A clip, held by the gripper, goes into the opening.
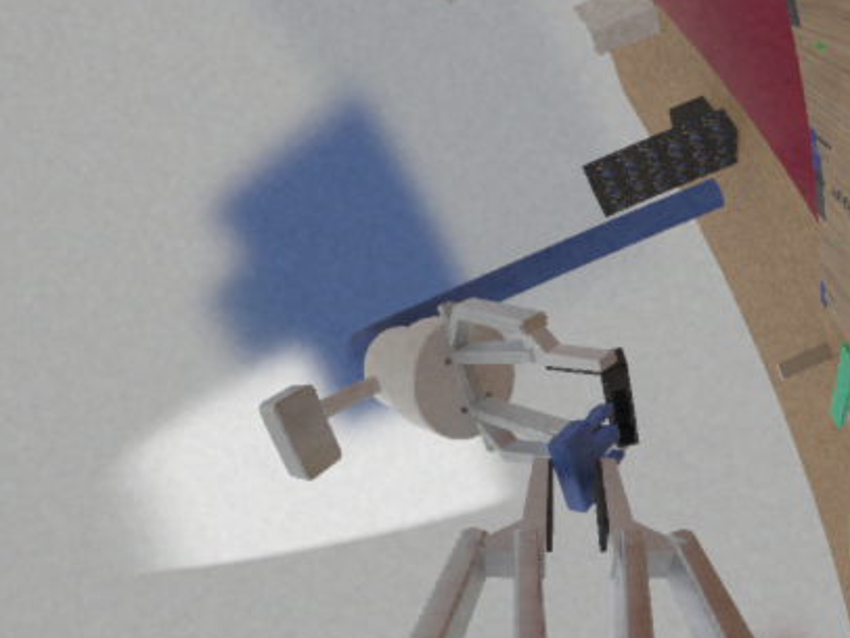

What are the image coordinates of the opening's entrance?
(623, 417)
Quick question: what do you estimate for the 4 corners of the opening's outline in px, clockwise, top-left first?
(610, 391), (627, 387), (635, 442), (620, 445)
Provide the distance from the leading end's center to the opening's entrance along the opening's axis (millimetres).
15.1 mm
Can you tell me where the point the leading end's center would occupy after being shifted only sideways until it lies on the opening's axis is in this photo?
(628, 435)
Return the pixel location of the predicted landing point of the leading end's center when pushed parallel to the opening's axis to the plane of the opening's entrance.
(609, 412)
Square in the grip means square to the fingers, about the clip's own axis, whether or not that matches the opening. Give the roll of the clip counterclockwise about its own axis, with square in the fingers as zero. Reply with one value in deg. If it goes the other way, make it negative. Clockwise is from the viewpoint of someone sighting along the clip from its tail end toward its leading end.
21
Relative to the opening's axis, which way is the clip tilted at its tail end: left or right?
Left
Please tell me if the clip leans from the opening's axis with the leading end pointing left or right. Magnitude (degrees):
Right, 34 deg
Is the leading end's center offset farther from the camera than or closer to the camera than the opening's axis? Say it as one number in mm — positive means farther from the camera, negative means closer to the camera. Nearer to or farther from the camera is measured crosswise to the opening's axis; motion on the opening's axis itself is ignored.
-4.3
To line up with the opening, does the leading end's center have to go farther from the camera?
Yes
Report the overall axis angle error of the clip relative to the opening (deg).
34 deg
